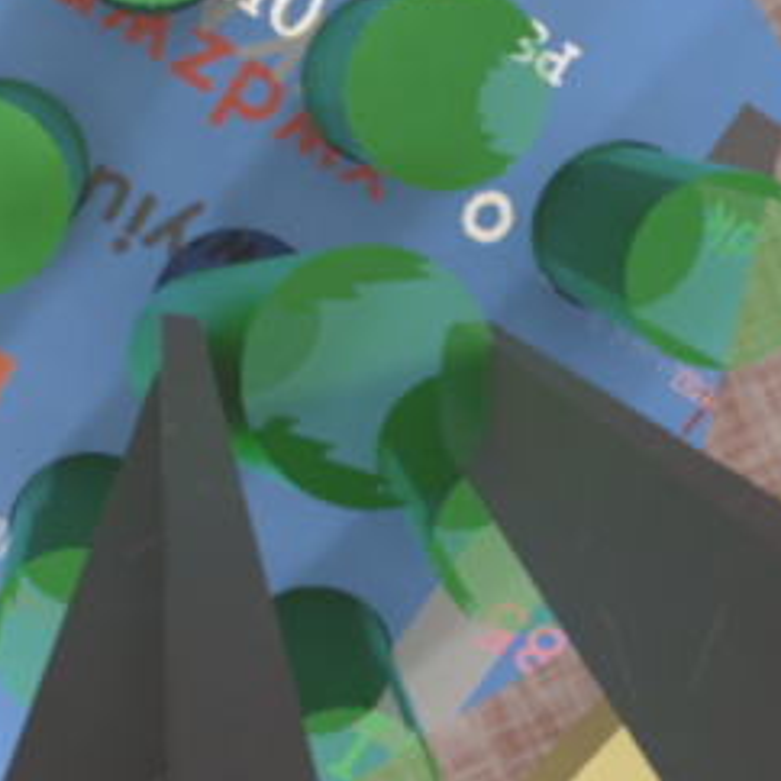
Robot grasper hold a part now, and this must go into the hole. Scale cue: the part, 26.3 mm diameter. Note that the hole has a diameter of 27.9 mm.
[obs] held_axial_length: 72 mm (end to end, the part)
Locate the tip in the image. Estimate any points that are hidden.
[210, 357]

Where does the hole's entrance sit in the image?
[235, 312]

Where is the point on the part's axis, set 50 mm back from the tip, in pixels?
[306, 368]

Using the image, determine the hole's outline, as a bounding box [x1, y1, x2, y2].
[150, 227, 321, 395]

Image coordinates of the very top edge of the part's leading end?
[207, 279]

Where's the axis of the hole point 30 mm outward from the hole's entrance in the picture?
[250, 357]

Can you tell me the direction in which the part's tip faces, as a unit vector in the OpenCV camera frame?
[-0.17, 0.02, 0.99]

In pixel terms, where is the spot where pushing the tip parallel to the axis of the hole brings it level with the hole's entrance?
[206, 337]

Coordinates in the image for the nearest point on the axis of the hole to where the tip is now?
[241, 330]

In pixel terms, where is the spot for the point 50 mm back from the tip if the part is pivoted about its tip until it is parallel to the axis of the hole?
[232, 461]

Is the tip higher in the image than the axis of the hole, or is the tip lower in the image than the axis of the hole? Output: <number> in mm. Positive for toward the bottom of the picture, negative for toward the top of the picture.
+4.1

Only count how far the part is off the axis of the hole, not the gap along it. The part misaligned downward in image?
Yes

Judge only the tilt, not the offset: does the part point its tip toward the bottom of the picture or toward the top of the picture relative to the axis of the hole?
down

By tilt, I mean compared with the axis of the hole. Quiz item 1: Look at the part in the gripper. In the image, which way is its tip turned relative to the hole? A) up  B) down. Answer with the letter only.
B

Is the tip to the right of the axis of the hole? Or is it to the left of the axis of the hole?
left

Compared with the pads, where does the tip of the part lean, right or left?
left

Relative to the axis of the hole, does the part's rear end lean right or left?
right

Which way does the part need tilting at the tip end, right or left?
Right
